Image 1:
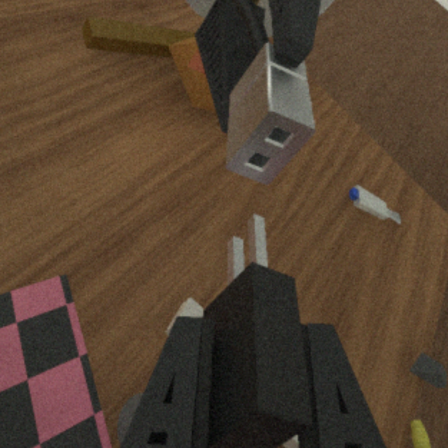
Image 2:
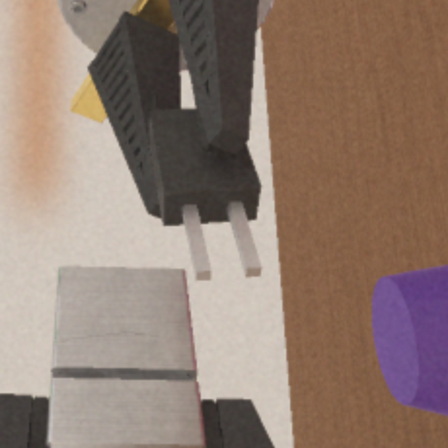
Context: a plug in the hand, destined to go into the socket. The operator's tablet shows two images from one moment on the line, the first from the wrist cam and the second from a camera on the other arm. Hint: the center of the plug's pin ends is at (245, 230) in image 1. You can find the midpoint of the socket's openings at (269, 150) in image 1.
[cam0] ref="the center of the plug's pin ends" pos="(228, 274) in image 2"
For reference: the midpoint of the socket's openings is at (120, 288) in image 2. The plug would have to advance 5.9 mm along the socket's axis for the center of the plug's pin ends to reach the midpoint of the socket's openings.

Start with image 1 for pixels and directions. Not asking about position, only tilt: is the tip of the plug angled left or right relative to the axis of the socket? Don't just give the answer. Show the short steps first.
Tip at (245, 230)
30 mm back along its center line: (251, 401)
If it were straight, that would be at (243, 405)
The difference has a component of 8.1 px right
At about 6.56 px/mm, that's 8.1 / 6.56 = 1.2 mm
Its rear end leans asin(1.2 / 30) = 2° that way, so its tip points left
Answer: left
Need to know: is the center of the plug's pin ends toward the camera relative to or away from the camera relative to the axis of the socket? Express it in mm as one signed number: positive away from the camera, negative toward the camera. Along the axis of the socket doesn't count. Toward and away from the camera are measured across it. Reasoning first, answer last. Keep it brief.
Image 1: tip at (245, 230), socket at (269, 150)
Image 2: tip at (228, 274), socket at (120, 288)
Let g be the gap along the axis, d the offset away from image 1's camera, and s the offset to the right in image 1
s ≈ -4.9 mm
In image 1 it looks 16.0 mm out along the axis: 0.73 g + 0.68 d + 0.02 s = 16.0
In image 2 it looks 2.0 mm out along the axis: 0.84 g - 0.3 d - 0.46 s = 2.0
Solving: g = 5.9 mm, d = 17.3 mm
Answer: +17.3
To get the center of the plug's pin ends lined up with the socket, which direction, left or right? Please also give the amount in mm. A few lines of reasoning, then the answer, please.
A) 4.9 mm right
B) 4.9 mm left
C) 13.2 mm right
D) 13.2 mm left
Tip at (245, 230), socket at (269, 150)
Gap along the axis ≈ 5.9 mm
Pushed straight in, it lands at (245, 206)
Its miss has a component of 23.8 px left
Scale that way ≈ 4.83 px/mm
Offset = 23.8 / 4.83 = 4.9 mm
Answer: A
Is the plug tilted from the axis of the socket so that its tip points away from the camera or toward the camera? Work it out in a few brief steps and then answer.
If it were straight, the plug would be seen about 56° from end-on
It's seen about 53° from end-on
Its rear end leans 56 - 53 = 3° toward the camera, so its tip points away from the camera
Answer: away
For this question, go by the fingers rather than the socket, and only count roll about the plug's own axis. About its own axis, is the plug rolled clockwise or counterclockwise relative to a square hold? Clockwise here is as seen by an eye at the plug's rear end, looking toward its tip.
clockwise
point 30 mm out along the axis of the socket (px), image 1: (275, 307)
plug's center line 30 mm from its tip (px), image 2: (194, 140)
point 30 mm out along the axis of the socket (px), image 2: (117, 142)
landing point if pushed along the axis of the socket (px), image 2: (235, 308)
